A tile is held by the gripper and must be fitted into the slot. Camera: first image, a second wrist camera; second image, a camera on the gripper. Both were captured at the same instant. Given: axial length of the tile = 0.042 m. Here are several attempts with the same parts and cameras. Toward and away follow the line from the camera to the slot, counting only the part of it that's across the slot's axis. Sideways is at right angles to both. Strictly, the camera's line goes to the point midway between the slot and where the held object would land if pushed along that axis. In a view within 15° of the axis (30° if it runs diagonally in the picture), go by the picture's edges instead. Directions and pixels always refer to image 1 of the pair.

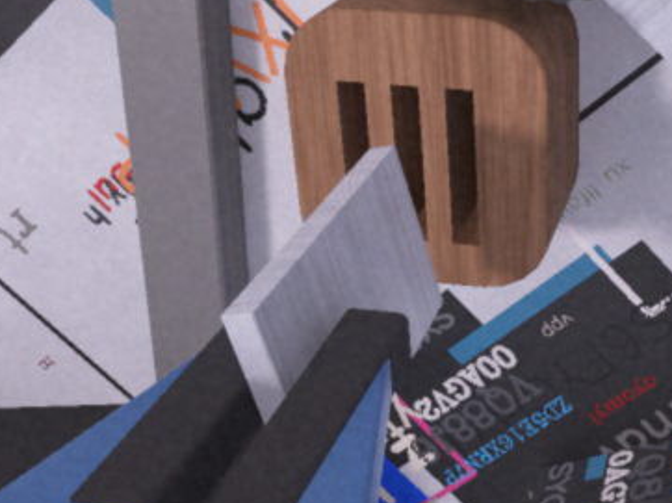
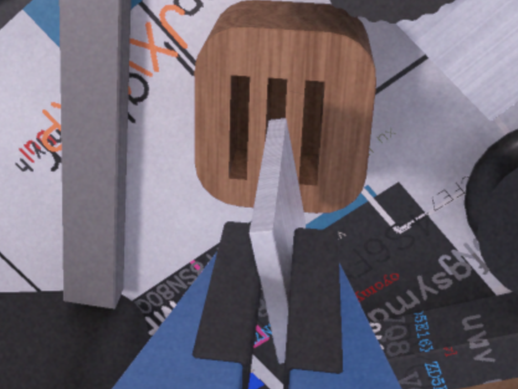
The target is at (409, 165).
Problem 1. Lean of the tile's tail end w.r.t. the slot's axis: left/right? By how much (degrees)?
Right, 0.5°
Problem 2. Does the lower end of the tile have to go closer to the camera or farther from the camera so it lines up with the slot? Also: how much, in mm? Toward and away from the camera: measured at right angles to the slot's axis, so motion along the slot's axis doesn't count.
Closer, 1.0 mm
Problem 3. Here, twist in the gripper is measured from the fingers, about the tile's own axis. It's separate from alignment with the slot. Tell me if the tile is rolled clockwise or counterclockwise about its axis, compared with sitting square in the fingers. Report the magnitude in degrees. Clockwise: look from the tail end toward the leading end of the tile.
Counterclockwise, 12.4°

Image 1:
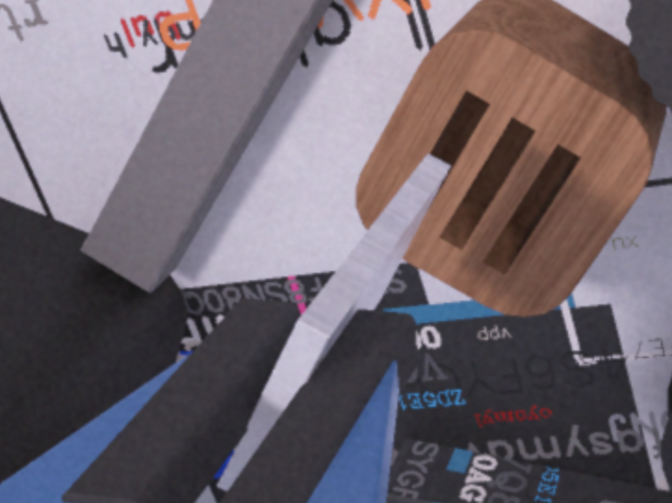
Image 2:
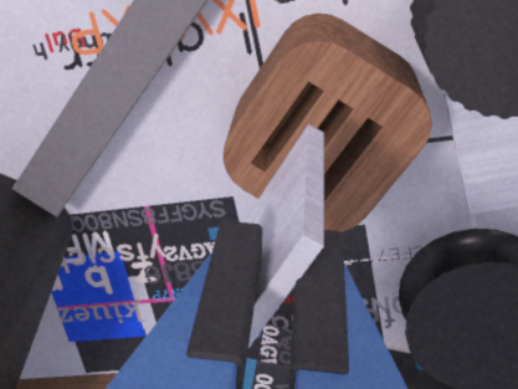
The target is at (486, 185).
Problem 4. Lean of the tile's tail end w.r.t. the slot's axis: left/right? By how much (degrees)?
0.0°
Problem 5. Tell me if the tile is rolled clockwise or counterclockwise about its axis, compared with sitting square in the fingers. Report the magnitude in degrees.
Clockwise, 27.1°

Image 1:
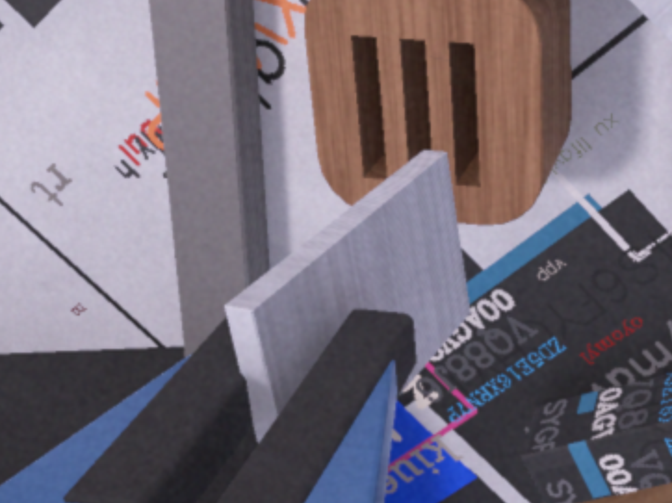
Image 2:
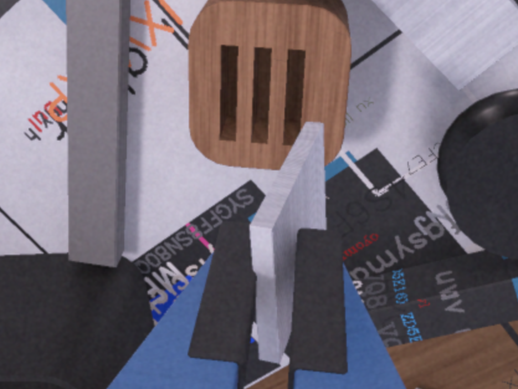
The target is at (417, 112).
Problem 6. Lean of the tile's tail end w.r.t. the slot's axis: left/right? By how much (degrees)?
Left, 9.6°
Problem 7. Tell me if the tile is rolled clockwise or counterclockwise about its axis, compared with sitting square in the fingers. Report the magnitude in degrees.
Counterclockwise, 5.4°
